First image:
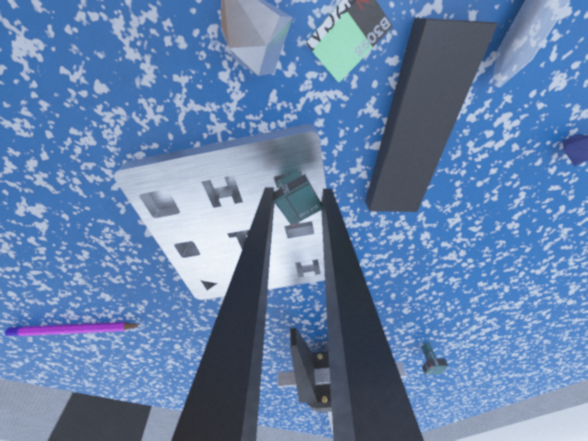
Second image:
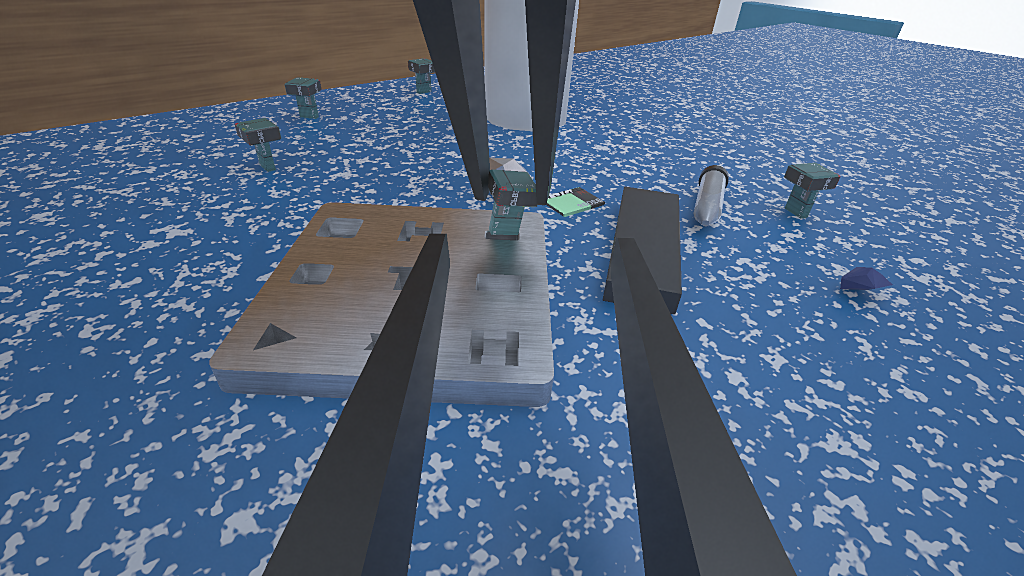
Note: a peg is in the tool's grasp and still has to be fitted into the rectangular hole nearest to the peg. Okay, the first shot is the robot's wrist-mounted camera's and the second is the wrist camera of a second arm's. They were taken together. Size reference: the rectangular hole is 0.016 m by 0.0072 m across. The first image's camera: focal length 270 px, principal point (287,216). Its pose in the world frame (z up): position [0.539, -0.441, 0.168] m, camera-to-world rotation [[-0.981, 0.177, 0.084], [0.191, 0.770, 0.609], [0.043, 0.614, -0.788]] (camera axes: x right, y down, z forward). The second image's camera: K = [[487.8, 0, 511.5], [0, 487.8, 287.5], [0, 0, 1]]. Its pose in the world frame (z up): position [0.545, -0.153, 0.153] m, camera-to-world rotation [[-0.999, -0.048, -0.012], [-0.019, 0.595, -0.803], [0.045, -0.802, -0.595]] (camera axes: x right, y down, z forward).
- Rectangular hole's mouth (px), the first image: (288,179)
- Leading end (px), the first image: (288,178)
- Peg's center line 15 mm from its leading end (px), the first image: (294,192)
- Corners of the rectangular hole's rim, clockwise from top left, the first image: (273,177), (300,171), (302,182), (276,187)
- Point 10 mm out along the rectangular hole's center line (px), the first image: (289,188)
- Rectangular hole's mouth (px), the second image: (502,235)
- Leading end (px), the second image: (503,231)
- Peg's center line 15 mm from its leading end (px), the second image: (509,205)
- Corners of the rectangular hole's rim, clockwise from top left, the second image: (486,230), (518,232), (518,239), (485,238)
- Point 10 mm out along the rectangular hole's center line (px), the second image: (502,217)
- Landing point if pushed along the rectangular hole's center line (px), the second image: (503,234)
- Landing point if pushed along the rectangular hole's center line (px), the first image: (288,177)

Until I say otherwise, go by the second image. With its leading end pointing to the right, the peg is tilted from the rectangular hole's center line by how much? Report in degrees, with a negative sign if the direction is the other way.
-9

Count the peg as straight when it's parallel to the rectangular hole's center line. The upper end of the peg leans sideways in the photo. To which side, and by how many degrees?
Right, 9°

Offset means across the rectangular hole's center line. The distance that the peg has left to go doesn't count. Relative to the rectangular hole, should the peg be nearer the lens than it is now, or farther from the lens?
Nearer

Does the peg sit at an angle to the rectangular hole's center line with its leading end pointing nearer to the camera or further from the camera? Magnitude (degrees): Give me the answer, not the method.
1° further

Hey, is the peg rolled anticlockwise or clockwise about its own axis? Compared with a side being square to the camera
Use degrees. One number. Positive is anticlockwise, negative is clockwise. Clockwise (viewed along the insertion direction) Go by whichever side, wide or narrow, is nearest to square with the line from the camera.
21

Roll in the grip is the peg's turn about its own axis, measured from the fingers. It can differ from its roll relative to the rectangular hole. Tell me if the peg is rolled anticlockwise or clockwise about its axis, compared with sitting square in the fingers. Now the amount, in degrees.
29° anticlockwise

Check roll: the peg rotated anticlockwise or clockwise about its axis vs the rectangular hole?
Anticlockwise
